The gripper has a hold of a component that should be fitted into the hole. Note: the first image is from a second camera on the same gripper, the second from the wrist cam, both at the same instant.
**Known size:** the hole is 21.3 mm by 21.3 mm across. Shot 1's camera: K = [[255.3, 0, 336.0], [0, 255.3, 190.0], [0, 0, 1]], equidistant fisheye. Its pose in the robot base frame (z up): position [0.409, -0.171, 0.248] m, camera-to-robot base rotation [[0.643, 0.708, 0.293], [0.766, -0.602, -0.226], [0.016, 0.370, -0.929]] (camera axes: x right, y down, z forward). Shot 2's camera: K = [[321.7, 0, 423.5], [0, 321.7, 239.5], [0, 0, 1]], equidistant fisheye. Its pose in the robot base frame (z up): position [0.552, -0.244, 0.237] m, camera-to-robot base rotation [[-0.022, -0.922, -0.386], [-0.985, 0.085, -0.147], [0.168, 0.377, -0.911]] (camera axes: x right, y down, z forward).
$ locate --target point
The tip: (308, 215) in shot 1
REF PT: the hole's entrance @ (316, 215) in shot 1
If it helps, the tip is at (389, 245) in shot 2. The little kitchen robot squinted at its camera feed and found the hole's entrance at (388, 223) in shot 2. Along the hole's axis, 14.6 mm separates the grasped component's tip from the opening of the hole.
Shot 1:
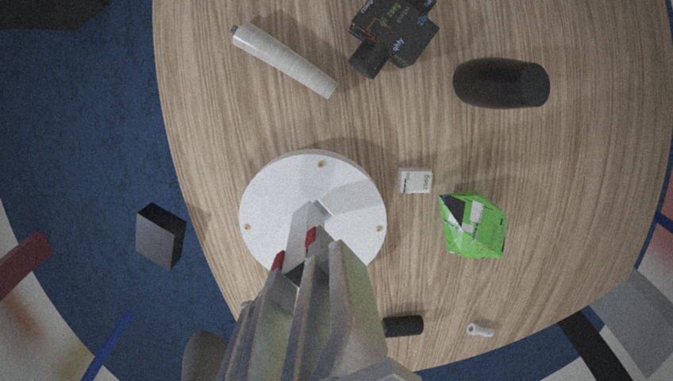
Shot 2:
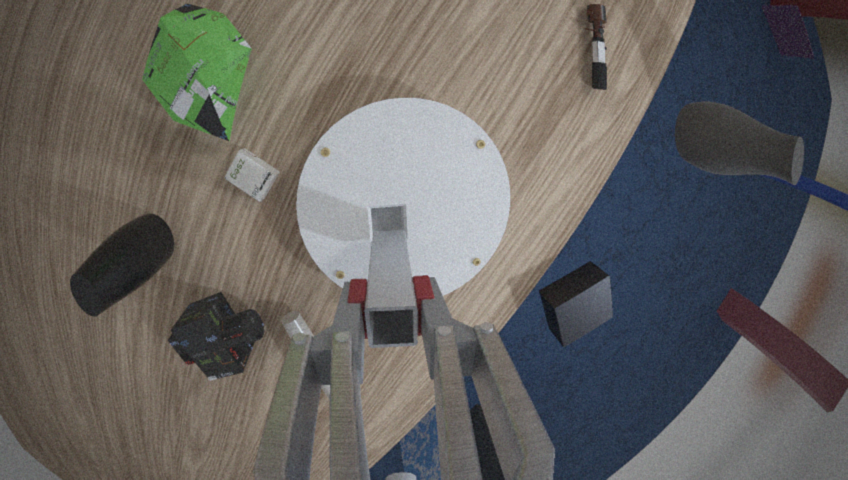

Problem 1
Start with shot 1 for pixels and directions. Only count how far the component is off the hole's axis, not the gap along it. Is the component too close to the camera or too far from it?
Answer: Too close
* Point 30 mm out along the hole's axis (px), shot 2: (391, 240)
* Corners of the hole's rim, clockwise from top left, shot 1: (300, 214), (317, 200), (332, 216), (315, 229)
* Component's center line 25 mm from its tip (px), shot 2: (389, 263)
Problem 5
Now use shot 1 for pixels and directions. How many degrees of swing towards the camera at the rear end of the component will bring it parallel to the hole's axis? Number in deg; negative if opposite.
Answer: -2.3
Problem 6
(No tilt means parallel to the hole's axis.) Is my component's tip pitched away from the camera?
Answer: Yes.
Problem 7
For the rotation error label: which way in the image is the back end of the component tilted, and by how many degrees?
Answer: Right, 2.7°
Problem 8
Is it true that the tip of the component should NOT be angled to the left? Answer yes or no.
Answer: yes
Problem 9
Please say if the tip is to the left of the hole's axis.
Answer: Yes
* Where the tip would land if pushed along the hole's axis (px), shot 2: (388, 237)
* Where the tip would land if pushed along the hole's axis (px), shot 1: (309, 207)
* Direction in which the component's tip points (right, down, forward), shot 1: [-0.07, -0.34, 0.94]
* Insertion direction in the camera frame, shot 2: [-0.17, -0.38, 0.91]
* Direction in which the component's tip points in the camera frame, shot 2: [-0.11, -0.37, 0.92]
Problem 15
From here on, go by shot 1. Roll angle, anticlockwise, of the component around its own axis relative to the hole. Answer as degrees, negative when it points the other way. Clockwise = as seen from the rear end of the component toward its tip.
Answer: -1.3
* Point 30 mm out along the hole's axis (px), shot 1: (314, 232)
